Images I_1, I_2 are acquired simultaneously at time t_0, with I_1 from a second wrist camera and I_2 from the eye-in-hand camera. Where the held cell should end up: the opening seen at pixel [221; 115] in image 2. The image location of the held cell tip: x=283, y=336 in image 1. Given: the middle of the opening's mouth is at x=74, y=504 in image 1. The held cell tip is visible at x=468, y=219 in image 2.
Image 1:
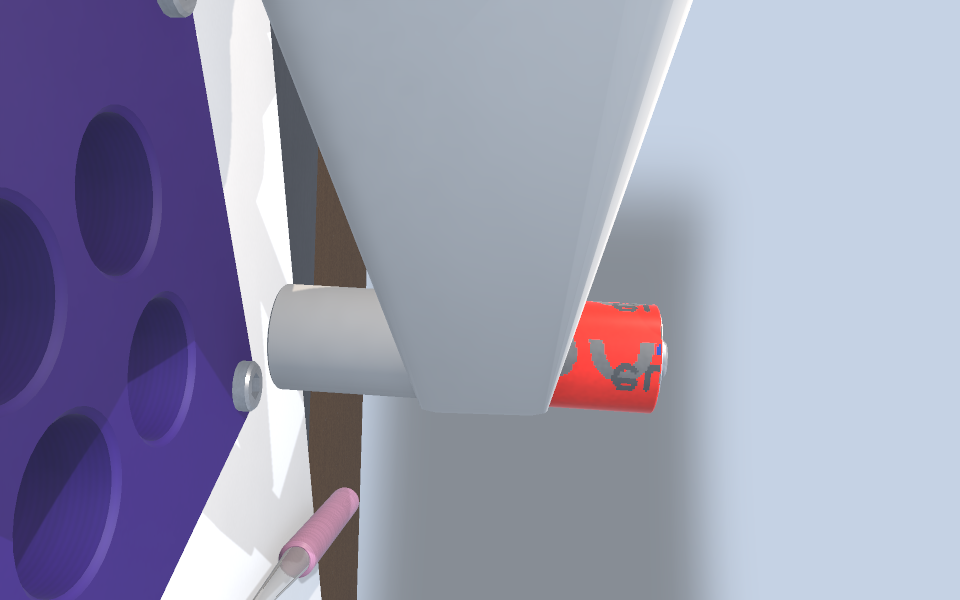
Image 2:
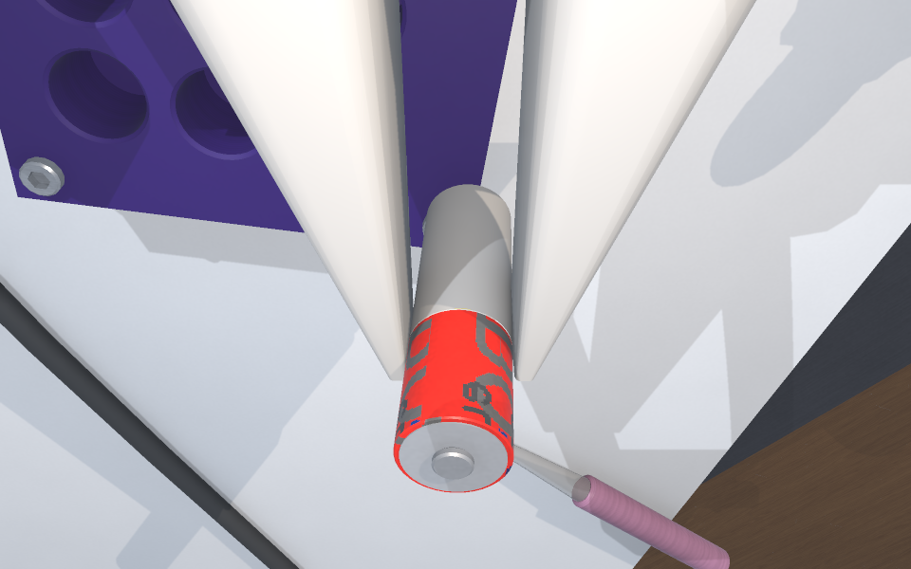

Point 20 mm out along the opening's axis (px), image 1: x=310, y=513
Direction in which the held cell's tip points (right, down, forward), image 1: [-1.00, -0.06, 0.07]
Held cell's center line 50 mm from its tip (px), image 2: x=453, y=459
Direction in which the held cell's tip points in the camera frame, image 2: [0.05, -0.63, 0.77]
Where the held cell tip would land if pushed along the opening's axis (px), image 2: x=468, y=201
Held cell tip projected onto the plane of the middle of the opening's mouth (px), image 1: x=243, y=335
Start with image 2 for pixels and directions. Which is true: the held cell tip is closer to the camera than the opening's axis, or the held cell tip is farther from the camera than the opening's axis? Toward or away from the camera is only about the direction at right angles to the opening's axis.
Farther
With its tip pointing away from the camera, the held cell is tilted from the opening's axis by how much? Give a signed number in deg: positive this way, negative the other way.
-1
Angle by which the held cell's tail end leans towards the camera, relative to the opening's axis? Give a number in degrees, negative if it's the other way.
-1
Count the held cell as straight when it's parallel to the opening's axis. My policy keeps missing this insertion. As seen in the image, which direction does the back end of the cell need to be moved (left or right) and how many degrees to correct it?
Right, 2 degrees
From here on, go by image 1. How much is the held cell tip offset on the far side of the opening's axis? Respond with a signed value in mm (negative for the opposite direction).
39
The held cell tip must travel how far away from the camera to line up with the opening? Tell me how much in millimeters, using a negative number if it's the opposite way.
-39
